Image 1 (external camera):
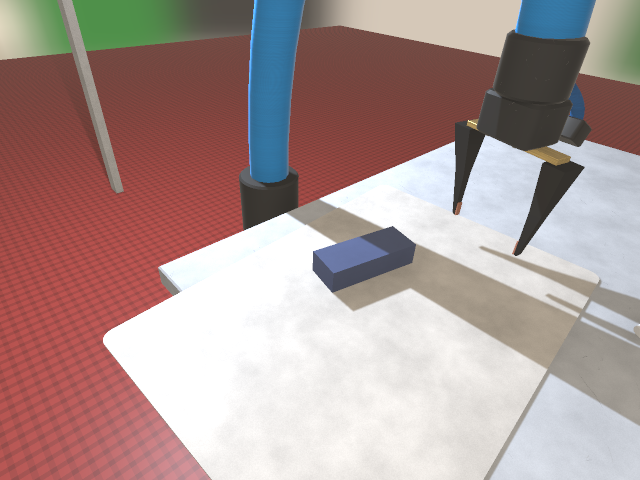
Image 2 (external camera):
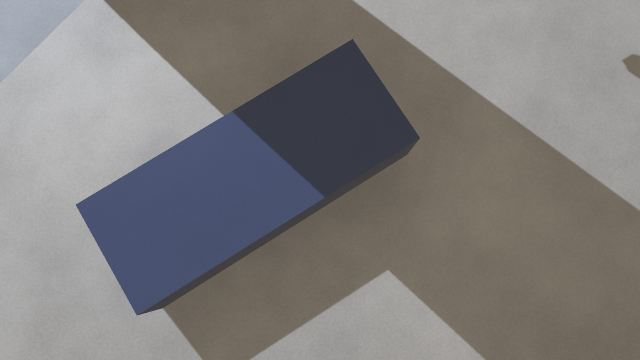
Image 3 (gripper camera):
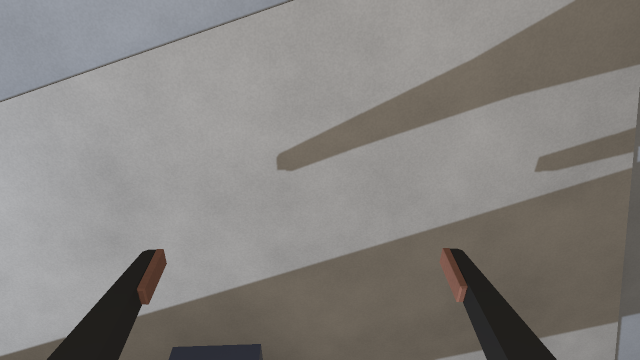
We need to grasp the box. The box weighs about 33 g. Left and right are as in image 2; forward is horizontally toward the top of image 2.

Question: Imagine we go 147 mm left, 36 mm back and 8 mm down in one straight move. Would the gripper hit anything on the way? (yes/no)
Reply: no
